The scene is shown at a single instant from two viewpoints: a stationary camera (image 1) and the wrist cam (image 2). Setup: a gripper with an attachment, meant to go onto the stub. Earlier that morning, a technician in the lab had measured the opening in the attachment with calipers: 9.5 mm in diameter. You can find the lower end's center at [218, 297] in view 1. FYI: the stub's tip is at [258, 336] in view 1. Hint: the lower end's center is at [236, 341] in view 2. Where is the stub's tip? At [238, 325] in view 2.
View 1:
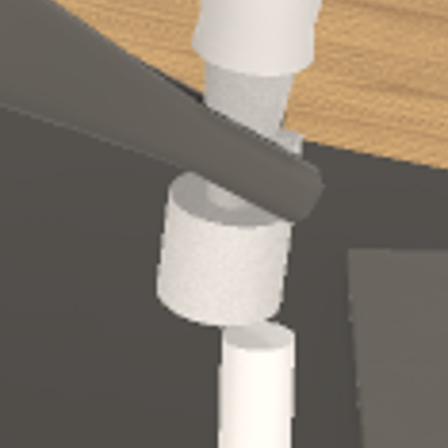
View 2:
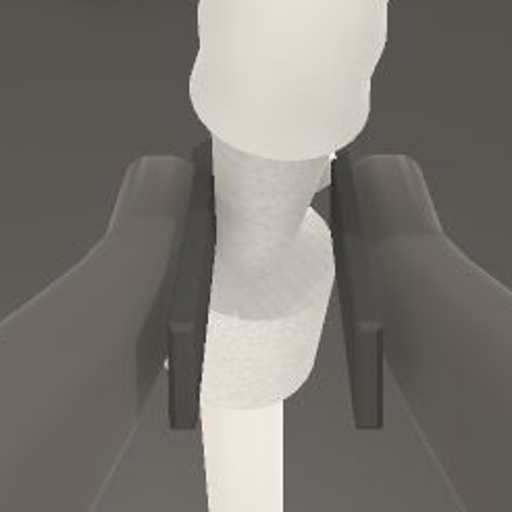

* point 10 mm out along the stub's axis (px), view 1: [261, 259]
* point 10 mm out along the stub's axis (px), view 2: [235, 264]
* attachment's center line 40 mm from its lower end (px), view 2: [292, 19]
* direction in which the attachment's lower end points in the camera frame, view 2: [-0.10, 0.76, 0.65]
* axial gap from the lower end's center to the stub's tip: 6.0 mm
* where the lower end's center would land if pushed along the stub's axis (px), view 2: [238, 376]
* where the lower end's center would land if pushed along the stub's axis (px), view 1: [216, 343]

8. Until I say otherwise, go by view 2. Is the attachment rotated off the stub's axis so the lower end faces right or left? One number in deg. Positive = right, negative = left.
-7

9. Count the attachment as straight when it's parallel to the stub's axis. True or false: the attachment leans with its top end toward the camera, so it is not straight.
False

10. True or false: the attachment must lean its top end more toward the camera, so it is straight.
True

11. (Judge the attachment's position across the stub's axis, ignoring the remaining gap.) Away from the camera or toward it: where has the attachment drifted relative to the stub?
Toward it

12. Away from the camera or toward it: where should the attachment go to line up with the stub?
Away from it

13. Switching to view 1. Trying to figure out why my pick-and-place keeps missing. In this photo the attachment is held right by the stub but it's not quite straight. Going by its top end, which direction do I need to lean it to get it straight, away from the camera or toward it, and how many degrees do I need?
Away from the camera, 5°

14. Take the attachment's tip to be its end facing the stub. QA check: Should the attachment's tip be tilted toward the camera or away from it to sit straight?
The tip should be tilted 5° toward the camera.

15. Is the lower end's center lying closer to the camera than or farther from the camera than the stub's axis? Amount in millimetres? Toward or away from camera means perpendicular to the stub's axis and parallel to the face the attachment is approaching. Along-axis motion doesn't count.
closer, 2.7 mm

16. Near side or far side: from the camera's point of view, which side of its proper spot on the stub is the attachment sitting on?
Near side
